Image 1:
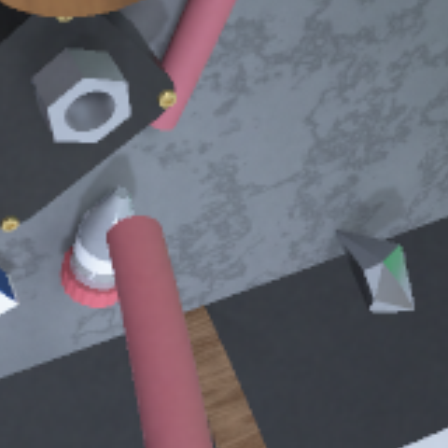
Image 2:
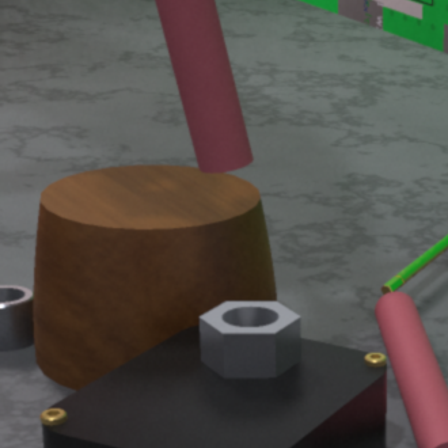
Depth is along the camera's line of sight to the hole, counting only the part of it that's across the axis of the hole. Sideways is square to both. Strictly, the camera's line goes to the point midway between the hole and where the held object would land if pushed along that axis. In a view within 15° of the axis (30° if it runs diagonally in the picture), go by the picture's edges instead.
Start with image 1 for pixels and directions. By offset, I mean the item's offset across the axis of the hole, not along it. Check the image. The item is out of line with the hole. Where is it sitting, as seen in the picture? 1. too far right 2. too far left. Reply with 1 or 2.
2
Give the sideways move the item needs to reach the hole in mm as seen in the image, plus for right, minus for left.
+4.3 mm
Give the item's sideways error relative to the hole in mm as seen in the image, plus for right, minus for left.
-4.3 mm
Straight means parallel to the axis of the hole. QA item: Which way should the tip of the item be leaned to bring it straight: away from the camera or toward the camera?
The tip should be leaned 7° toward the camera.
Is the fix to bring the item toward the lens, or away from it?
Away from the lens, 2.6 mm.
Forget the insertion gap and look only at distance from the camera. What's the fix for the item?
Move it away from the camera.
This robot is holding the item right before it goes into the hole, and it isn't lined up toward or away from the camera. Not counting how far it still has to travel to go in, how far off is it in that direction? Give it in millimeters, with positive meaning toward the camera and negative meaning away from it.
+2.6 mm
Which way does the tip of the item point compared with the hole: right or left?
Right
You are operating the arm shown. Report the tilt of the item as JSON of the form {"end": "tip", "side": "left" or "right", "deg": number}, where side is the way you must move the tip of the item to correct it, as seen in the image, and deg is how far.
{"end": "tip", "side": "left", "deg": 9}
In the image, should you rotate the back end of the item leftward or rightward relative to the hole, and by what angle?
Rightward, 9°
